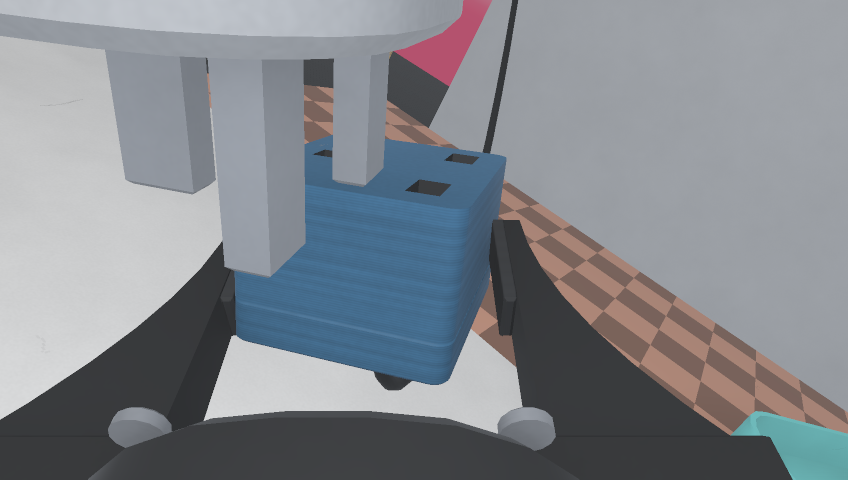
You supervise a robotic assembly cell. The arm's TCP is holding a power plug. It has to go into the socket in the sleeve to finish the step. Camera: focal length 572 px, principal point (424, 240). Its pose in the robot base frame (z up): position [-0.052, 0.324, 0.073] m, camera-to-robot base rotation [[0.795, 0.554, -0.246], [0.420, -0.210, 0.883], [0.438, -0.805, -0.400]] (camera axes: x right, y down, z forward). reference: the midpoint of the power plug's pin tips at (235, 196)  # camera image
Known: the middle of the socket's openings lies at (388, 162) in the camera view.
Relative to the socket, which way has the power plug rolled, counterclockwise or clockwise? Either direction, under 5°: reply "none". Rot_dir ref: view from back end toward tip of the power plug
none

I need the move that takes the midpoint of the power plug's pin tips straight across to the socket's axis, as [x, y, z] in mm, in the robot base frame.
[-1.0, 33.7, 2.0]

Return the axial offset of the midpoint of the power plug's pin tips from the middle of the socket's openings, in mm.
2 mm

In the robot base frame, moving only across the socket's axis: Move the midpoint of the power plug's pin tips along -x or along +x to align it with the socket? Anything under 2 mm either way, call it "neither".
neither

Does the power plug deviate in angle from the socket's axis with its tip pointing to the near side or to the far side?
Far side

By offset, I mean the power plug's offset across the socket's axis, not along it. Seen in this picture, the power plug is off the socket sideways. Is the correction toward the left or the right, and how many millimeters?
Toward the right, 19 mm

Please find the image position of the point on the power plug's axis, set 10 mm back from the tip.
(228, 99)

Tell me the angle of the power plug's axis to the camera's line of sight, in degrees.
68°

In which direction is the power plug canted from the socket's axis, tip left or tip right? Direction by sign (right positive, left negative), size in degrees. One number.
1

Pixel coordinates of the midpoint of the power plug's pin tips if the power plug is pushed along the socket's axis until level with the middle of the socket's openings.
(235, 212)

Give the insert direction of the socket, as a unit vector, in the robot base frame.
[0.36, 0.06, -0.93]

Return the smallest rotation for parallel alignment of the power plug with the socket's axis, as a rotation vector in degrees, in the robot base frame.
[-5, -2, -2]

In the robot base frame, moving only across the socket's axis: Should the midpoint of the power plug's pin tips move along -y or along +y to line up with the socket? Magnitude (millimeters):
+y, 34 mm

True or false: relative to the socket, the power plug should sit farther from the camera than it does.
True

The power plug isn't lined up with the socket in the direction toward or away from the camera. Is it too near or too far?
Too near

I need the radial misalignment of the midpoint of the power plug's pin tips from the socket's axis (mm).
34 mm
